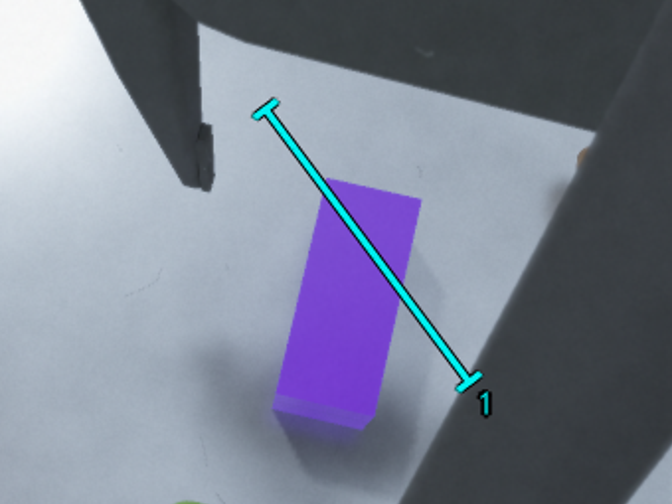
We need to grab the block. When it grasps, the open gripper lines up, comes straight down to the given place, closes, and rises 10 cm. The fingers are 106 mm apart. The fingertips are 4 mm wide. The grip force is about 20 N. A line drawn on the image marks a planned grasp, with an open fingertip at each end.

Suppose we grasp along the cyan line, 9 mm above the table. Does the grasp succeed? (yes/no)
no
